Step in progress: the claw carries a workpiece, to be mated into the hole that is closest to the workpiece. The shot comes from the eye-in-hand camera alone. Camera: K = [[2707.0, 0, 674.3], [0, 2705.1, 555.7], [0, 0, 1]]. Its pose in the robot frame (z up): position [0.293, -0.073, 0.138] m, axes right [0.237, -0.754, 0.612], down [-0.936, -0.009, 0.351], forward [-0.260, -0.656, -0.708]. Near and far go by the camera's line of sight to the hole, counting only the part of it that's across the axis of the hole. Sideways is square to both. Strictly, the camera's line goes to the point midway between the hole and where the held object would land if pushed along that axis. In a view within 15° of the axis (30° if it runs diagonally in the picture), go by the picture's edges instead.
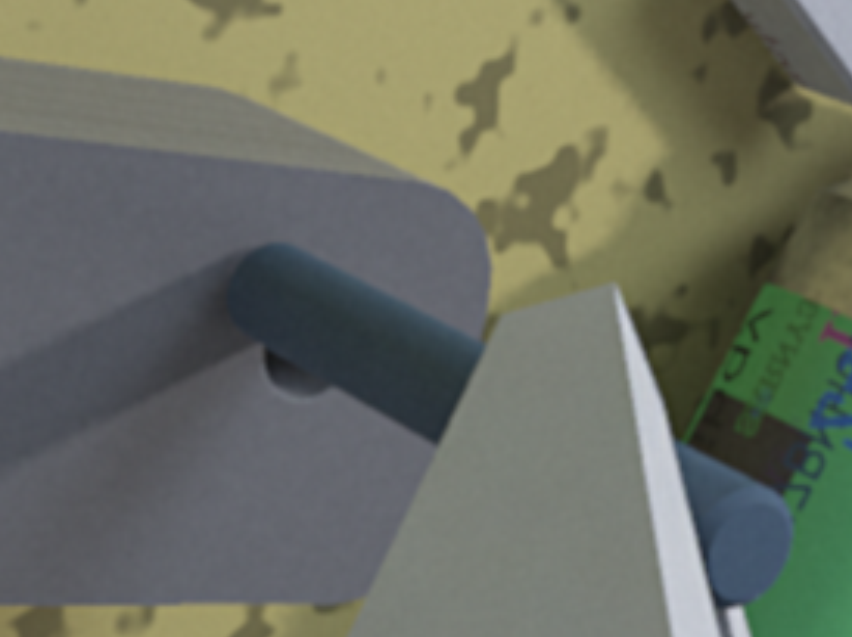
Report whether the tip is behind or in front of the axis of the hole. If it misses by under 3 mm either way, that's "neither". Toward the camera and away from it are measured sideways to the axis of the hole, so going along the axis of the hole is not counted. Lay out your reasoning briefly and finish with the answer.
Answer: Tip at [268, 289], hole at [311, 348]
Gap along the axis ≈ 0.2 mm
Pushed straight in, it lands at [266, 288]
Its miss has a component of 69.4 px toward the viewer
Scale that way ≈ 15.9 px/mm
Offset = 69.4 / 15.9 = 4.4 mm
=> in front
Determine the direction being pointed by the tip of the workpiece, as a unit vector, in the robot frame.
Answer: [-0.02, -0.03, -1.00]
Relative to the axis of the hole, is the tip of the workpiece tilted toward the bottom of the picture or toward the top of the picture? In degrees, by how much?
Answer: 0°
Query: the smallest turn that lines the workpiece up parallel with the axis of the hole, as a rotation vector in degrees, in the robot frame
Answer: [2, -1, 0]
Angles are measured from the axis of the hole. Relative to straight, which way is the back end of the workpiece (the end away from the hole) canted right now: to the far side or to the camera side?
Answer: Camera side
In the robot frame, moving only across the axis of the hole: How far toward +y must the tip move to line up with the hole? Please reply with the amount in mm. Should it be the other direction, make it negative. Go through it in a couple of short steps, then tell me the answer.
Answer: Move toward the bottom of the picture ≈ 1.5 mm, along [-0.93, 0.36, 0.00]
Move away from the viewer ≈ 4.4 mm, along [-0.36, -0.93, 0.00]
y: 1.5 × 0.36 + 4.4 × -0.93 = -3.6 mm
=> -3.6
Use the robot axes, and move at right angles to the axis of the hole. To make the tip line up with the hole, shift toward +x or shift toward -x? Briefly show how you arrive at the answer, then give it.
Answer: Move toward the bottom of the picture ≈ 1.5 mm, along [-0.93, 0.36, 0.00]
Move away from the viewer ≈ 4.4 mm, along [-0.36, -0.93, 0.00]
x: 1.5 × -0.93 + 4.4 × -0.36 = -3.0 mm
=> -x
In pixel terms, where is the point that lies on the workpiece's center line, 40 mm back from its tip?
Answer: [743, 549]
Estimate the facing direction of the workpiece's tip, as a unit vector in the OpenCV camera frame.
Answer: [-0.59, -0.34, 0.73]
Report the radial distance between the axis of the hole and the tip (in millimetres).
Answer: 4.6 mm
